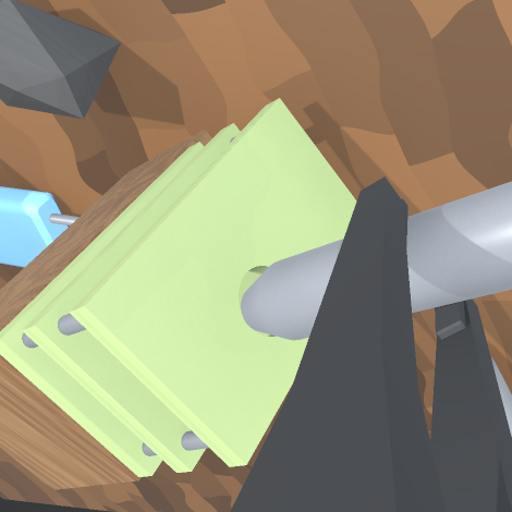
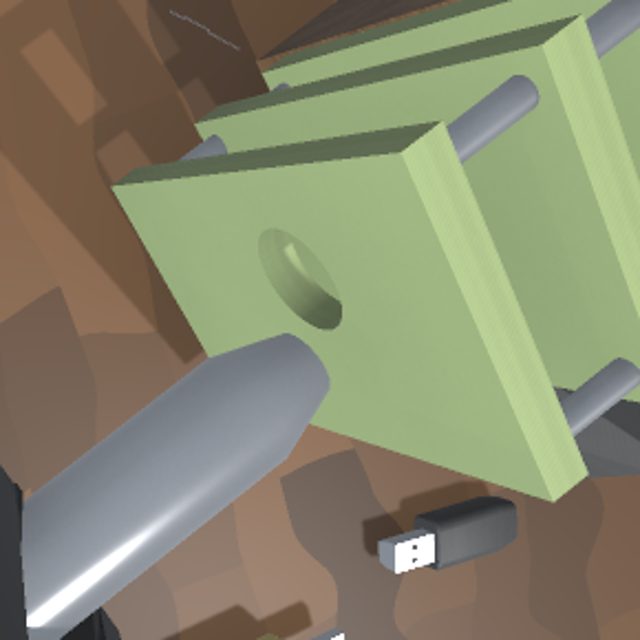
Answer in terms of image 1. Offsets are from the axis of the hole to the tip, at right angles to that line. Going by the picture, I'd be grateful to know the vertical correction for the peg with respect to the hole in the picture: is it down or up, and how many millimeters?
Up, 1.3 mm
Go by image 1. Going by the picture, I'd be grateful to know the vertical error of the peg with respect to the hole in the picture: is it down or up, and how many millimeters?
Down, 1.3 mm
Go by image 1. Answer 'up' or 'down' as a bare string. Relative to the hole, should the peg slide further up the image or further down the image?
up
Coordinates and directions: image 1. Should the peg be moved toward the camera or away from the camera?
away from the camera
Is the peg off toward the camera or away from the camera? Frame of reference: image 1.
toward the camera
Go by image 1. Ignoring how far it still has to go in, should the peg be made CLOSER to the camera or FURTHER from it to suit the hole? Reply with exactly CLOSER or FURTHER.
FURTHER
